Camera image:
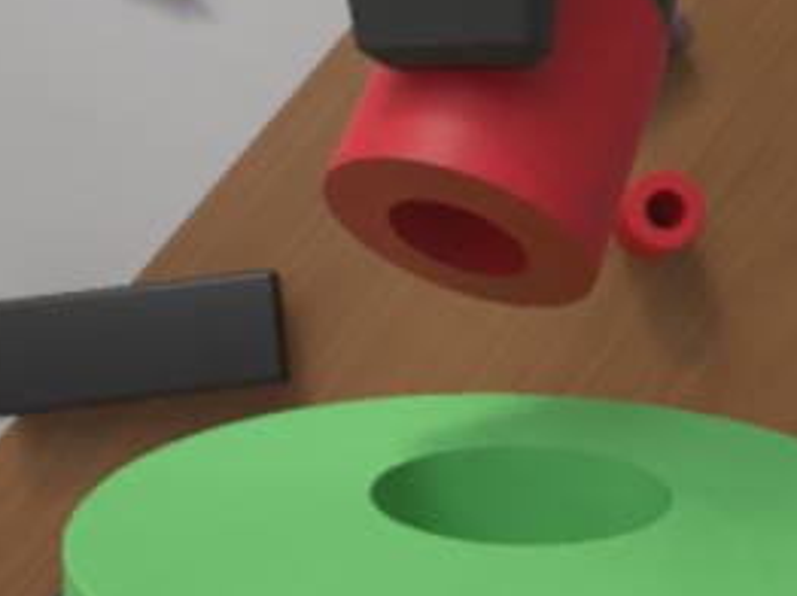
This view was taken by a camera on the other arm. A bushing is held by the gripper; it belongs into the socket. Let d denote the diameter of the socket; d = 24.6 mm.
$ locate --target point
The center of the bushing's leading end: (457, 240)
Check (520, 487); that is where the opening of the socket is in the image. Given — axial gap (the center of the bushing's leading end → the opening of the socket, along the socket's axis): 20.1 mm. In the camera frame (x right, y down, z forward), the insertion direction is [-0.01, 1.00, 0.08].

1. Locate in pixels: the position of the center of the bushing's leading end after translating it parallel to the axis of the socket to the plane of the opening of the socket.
(456, 479)

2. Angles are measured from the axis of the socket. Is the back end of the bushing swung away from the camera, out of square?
Yes

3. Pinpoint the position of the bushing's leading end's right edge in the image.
(595, 283)

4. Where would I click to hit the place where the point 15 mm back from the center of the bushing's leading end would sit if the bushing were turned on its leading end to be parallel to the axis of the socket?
(458, 55)

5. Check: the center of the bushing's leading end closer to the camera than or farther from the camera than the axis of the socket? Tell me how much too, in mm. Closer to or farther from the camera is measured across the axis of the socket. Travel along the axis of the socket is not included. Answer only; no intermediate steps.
Farther, 2 mm

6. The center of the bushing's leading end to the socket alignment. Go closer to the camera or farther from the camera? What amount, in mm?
Closer, 2 mm

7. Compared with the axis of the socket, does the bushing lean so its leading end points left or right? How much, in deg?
Left, 18°

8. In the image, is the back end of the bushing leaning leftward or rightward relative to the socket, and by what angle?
Rightward, 18°

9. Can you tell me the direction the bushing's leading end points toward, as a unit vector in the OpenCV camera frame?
[-0.32, 0.87, -0.38]

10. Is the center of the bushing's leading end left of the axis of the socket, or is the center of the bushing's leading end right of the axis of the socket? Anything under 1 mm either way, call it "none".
Left

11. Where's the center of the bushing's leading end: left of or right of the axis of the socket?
Left

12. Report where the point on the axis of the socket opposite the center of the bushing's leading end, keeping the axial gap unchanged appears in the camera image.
(522, 242)
